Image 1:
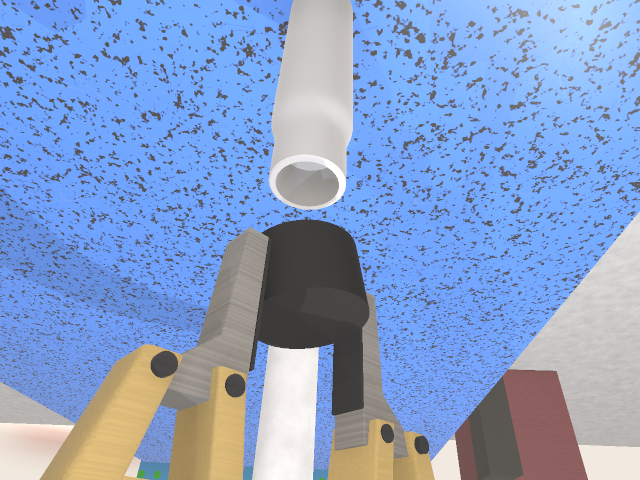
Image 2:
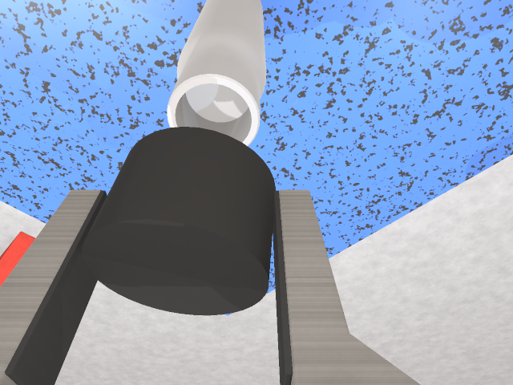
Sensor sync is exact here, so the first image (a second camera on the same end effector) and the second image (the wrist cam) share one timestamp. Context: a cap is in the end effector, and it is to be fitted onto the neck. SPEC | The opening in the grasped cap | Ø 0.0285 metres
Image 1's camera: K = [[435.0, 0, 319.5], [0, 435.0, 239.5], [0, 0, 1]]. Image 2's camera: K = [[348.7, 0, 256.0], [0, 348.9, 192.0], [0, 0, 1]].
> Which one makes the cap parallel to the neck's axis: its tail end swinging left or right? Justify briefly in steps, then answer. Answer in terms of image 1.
Leading end at (301, 255)
20 mm back along its center line: (307, 313)
If it were straight, that would be at (296, 315)
The difference has a component of 11.0 px right
At about 3.63 px/mm, that's 11.0 / 3.63 = 3.0 mm
Its tail end leans asin(3.0 / 20) = 9° that way, so its leading end points left
Final answer: Left

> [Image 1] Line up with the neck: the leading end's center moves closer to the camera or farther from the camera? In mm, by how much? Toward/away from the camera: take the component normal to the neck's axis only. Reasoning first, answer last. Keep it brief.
Image 1: leading end at (301, 255), neck at (307, 185)
Image 2: leading end at (201, 186), neck at (213, 120)
Let g be the gap along the axis, d the offset away from image 1's camera, and s the offset to the right in image 1
s ≈ 0.2 mm
In image 1 it looks 21.3 mm out along the axis: 0.72 g + 0.7 d = 21.3
In image 2 it looks 14.9 mm out along the axis: 0.49 g - 0.53 d + 0.69 s = 14.9
Solving: g = 29.8 mm, d = -0.3 mm
Final answer: Farther, 0.3 mm

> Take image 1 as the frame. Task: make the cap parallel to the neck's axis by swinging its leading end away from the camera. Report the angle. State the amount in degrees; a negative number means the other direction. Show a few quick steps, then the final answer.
Leading end at (301, 255)
20 mm back along its center line: (307, 313)
If it were straight, that would be at (296, 315)
The difference has a component of 1.6 px closer to the camera
At about 1.69 px/mm, that's 1.6 / 1.69 = 0.9 mm
Its tail end leans asin(0.9 / 20) = 3° that way, so its leading end points farther from the camera
Final answer: -3

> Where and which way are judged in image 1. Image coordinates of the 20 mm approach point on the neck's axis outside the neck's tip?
(303, 230)

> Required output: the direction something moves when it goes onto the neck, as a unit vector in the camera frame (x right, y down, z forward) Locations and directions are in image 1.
[0.04, -0.80, 0.60]

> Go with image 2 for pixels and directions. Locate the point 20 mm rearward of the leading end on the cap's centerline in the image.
(180, 264)

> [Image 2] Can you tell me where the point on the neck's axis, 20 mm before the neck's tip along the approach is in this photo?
(206, 159)

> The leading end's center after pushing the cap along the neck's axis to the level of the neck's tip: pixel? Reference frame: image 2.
(213, 121)

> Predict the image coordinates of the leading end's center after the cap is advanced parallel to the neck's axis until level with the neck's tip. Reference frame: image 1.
(307, 184)
